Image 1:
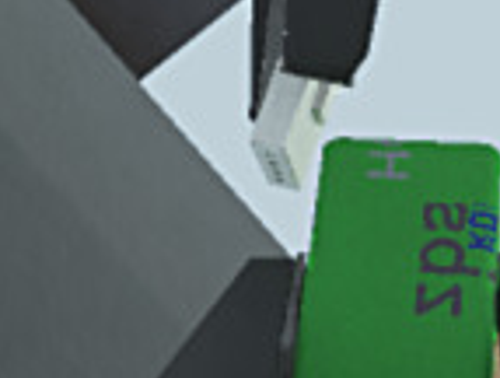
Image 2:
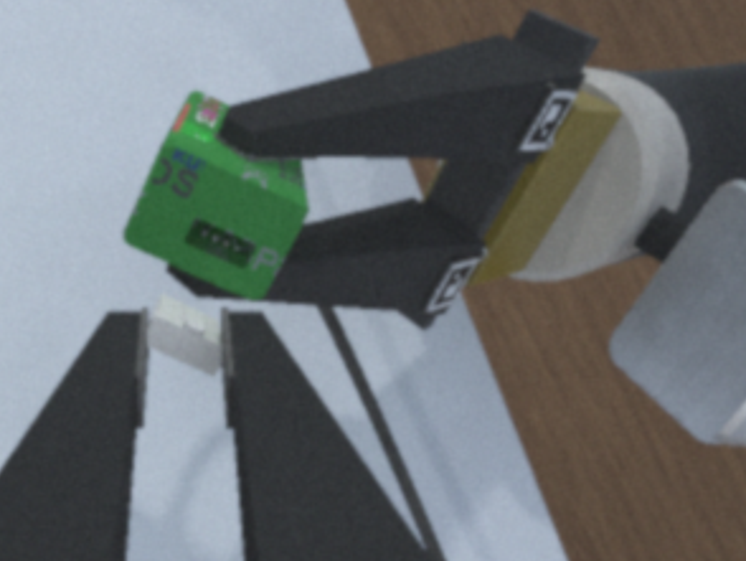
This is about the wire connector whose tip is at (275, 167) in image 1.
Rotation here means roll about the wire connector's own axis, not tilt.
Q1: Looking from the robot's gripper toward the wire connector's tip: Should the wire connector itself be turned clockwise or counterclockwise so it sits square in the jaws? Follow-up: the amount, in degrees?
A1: counterclockwise, 26°

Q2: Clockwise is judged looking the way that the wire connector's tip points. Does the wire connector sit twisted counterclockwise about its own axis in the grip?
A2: no

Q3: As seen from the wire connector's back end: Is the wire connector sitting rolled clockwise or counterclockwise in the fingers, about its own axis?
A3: clockwise
